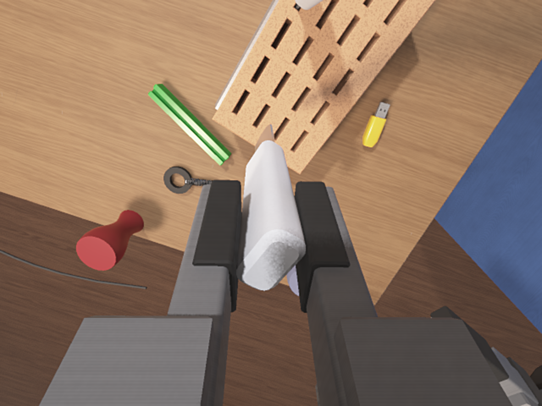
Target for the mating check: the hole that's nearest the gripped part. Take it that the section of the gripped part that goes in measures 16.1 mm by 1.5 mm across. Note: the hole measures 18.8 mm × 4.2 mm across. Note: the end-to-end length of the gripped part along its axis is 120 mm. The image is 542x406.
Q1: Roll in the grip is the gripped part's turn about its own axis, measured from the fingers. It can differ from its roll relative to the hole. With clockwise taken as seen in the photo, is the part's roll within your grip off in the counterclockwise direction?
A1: No

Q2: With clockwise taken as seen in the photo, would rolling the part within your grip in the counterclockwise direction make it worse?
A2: No
